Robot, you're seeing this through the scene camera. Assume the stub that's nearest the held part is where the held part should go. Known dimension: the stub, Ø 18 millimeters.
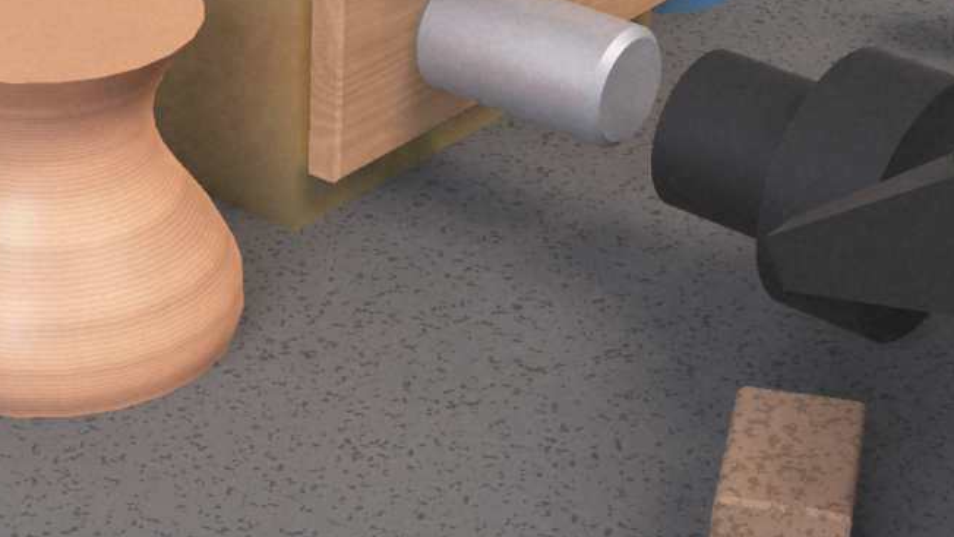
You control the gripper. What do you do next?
Shift the held part 1.8 mm toward the top of the picture. Then push it straight on.
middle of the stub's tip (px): [630, 90]
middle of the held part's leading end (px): [697, 127]
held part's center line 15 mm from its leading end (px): [789, 161]
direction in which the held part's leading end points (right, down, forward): [-0.76, -0.35, 0.55]
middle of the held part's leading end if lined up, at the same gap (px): [700, 114]
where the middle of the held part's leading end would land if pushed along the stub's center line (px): [627, 102]
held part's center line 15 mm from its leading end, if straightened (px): [790, 160]
